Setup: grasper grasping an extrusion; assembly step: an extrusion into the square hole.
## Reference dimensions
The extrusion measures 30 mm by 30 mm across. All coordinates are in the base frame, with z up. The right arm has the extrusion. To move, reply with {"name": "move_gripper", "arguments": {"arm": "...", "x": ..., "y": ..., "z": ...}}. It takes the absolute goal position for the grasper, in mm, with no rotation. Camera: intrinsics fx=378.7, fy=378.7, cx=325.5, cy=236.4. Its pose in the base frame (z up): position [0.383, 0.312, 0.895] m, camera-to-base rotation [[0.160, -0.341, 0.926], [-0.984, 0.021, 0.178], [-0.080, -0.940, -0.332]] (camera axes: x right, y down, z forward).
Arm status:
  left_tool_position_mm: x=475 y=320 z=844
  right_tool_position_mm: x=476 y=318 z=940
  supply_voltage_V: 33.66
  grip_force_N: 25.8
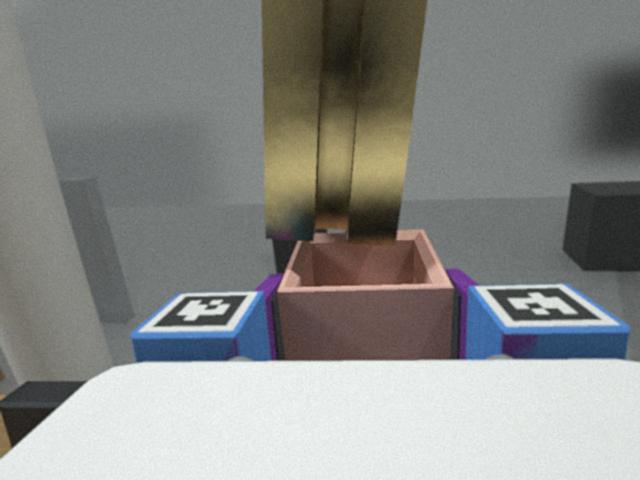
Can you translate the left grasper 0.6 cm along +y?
{"name": "move_gripper", "arguments": {"arm": "left", "x": 475, "y": 326, "z": 844}}
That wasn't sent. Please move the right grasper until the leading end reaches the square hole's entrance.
{"name": "move_gripper", "arguments": {"arm": "right", "x": 470, "y": 310, "z": 932}}
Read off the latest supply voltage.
33.66 V
